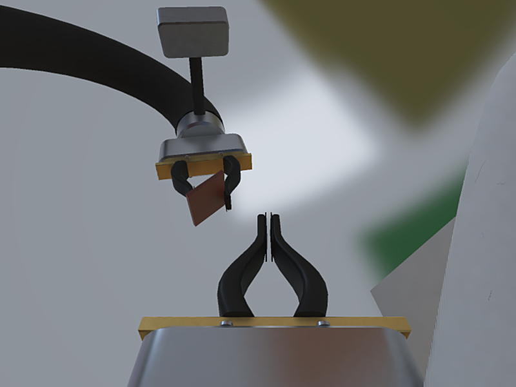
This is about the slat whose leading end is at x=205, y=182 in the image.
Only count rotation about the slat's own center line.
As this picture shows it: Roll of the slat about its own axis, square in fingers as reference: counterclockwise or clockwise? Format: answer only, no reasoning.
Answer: Counterclockwise
